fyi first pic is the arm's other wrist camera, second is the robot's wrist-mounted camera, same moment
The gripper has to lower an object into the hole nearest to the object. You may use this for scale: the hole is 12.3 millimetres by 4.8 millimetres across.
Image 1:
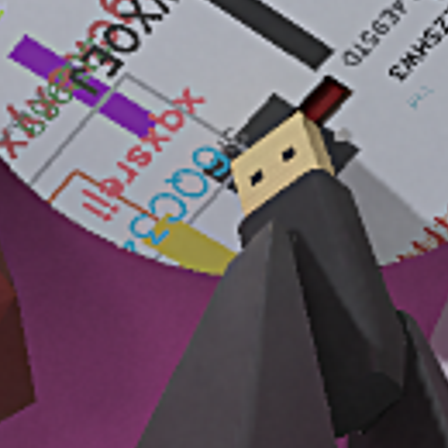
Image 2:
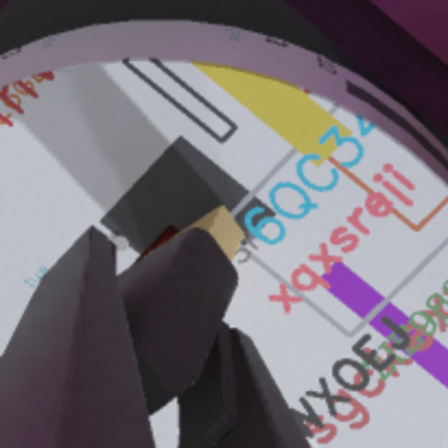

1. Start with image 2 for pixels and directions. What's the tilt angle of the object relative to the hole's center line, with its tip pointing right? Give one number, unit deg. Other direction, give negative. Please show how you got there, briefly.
Tip at [195, 244]
30 mm back along its center line: [139, 349]
If it were straight, that would be at [179, 388]
The difference has a component of 44.8 px left
At about 9.79 px/mm, that's 44.8 / 9.79 = 4.6 mm
Its back end leans asin(4.6 / 30) = 9° that way, so its tip points right
So: 9
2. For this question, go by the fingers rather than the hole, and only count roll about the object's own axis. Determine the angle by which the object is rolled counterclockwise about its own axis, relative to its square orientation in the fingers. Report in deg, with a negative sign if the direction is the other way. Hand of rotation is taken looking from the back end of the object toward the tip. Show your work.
Across its tip, its midline runs from [184, 229] to [206, 259]
Square in the fingers, that would run from [181, 231] to [209, 257]
So it's rolled about 12° clockwise
So: -12
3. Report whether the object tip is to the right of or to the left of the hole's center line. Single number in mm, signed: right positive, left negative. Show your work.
Tip at [195, 244], hole at [153, 268]
Gap along the axis ≈ 0.7 mm
Pushed straight in, it lands at [195, 241]
Its miss has a component of 38.1 px right
Scale that way ≈ 8.2 px/mm
Offset = 38.1 / 8.2 = 4.6 mm
So: 4.6
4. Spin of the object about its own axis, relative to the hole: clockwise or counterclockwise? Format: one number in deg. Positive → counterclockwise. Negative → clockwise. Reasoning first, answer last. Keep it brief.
Across its tip, its midline runs from [184, 229] to [206, 259]
Matched to the hole, that would run from [181, 231] to [208, 257]
So it's rolled about 12° clockwise
So: -12
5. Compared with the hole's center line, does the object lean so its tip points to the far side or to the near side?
Far side
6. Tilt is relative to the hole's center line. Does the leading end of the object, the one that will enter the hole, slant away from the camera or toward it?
away
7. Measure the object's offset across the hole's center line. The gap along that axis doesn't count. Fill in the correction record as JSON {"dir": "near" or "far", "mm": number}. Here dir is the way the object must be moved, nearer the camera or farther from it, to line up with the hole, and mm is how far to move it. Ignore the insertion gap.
{"dir": "far", "mm": 4.5}
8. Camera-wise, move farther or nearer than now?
Farther
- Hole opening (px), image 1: [311, 114]
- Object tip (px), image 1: [273, 144]
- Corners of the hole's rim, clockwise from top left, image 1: [327, 73], [355, 91], [296, 154], [268, 137]
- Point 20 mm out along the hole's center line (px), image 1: [328, 209]
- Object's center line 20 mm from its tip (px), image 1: [309, 257]
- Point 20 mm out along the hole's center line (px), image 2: [139, 361]
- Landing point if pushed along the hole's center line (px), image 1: [273, 141]
